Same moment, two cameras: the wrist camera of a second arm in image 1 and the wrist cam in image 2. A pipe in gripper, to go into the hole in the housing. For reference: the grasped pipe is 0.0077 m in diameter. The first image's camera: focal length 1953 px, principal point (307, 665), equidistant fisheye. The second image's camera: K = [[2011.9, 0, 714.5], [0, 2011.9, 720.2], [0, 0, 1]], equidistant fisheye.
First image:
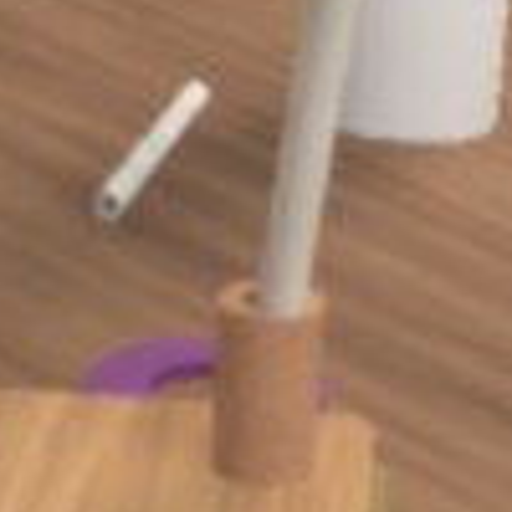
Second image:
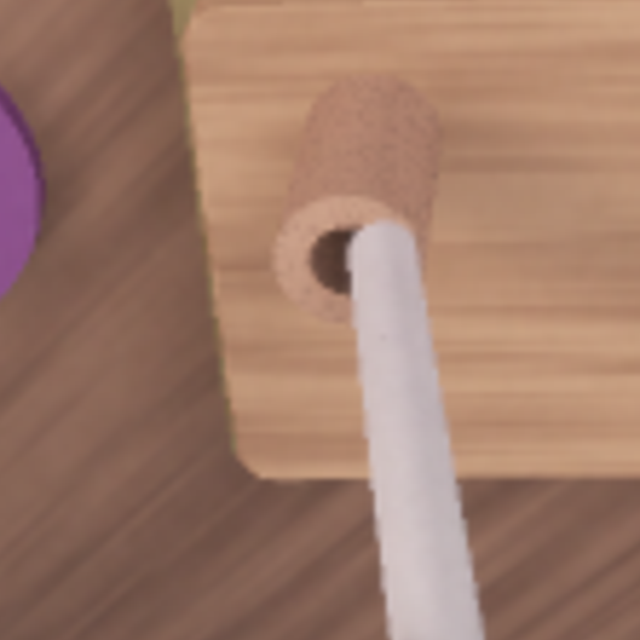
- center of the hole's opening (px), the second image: (349, 261)
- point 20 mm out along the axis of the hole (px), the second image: (331, 362)
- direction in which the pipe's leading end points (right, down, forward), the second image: [-0.20, -0.63, 0.75]
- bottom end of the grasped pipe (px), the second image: (382, 252)
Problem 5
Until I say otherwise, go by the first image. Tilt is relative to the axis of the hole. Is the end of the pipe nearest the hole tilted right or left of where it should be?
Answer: left
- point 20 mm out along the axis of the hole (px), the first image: (277, 183)
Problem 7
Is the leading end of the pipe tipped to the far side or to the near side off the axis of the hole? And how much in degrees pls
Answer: 9 degrees to the far side
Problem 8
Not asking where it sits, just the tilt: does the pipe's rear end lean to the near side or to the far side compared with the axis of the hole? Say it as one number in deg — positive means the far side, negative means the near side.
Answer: -9
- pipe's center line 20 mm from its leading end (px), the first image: (298, 196)
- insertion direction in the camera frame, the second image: [-0.05, -0.71, 0.70]
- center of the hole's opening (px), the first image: (271, 299)
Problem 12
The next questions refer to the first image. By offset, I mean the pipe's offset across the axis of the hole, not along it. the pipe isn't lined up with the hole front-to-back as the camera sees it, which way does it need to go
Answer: back, away from the camera
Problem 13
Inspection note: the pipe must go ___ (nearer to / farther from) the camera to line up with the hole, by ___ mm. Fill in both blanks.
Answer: Farther from, 4 mm
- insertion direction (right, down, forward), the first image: [-0.06, 0.84, 0.54]
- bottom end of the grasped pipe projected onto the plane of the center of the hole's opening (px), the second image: (383, 248)
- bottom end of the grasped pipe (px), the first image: (279, 304)
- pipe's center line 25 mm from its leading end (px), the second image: (397, 358)
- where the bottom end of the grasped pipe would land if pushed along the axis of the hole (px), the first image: (279, 309)
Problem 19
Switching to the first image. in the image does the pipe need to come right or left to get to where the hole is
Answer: left
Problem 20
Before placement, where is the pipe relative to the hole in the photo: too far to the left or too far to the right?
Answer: It's too far to the right.
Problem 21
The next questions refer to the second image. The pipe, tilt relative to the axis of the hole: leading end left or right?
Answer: left
